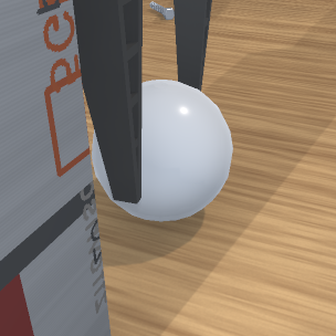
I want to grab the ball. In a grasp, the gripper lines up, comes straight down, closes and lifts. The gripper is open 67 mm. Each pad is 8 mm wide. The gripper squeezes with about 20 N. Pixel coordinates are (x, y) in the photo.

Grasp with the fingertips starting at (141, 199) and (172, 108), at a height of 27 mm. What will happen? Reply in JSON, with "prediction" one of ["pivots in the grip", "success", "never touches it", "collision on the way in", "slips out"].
{"prediction": "success"}
